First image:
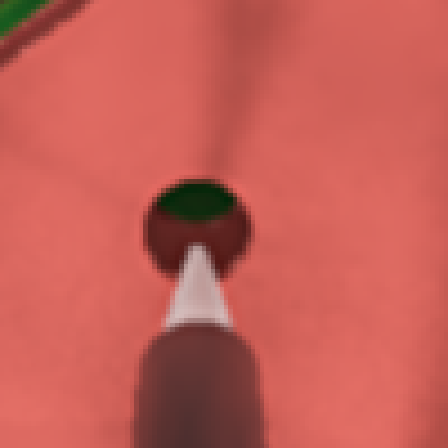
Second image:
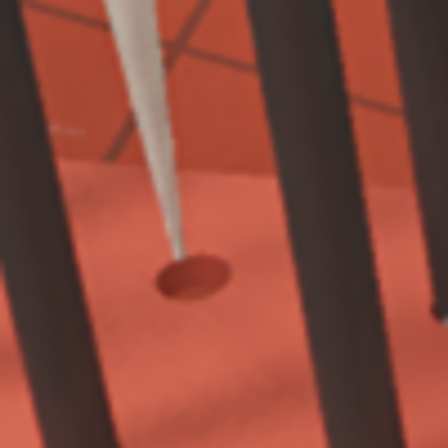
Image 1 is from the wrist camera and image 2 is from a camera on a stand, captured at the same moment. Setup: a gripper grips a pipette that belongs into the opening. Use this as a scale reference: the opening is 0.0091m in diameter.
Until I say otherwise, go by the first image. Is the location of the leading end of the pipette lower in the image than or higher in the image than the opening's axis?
Lower
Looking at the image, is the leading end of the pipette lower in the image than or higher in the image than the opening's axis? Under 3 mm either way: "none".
none
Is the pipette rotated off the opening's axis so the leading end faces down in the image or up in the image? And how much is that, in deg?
Down, 0.3°
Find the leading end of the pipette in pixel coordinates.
x=197, y=253
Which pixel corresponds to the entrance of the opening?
x=197, y=232
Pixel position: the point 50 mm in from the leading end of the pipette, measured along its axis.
x=198, y=384
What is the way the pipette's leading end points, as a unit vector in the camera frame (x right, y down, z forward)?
[0.00, -0.19, 0.98]
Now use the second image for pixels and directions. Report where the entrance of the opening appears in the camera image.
x=193, y=277
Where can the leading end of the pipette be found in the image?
x=180, y=255
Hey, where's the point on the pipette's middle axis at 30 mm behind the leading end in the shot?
x=137, y=36
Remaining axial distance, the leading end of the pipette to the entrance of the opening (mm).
4 mm
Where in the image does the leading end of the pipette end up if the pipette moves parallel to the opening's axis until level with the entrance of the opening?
x=185, y=281
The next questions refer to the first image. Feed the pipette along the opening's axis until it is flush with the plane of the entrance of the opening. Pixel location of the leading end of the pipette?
x=197, y=245
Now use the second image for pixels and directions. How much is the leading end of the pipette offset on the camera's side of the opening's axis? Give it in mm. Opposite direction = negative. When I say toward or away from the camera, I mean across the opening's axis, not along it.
0
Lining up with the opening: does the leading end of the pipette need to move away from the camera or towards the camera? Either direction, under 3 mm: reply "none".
none
